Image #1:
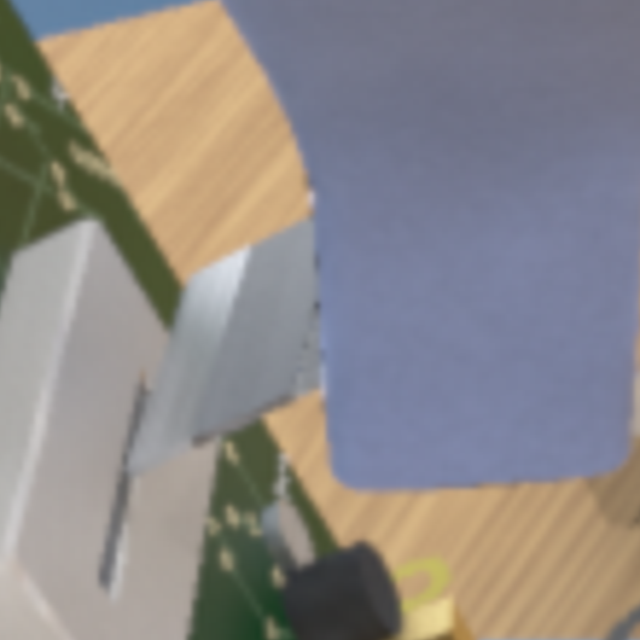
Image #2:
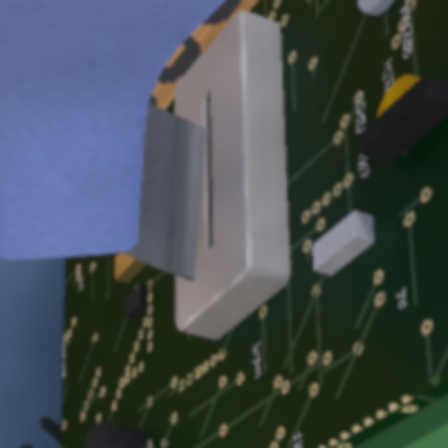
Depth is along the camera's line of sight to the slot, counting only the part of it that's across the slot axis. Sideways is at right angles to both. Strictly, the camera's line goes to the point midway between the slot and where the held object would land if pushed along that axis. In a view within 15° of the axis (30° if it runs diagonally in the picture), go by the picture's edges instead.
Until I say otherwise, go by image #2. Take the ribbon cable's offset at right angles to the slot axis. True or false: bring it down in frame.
False

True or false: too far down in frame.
True

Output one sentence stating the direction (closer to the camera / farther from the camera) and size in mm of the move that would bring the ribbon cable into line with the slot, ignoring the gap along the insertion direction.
Move it 5 mm farther from the camera.

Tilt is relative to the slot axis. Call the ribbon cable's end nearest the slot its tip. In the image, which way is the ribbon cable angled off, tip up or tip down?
Tip down

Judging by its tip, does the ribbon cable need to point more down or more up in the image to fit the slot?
up

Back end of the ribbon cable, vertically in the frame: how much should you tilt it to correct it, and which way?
6°, down

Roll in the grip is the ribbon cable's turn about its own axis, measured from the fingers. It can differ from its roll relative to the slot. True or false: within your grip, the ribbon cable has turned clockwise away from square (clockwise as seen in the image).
True
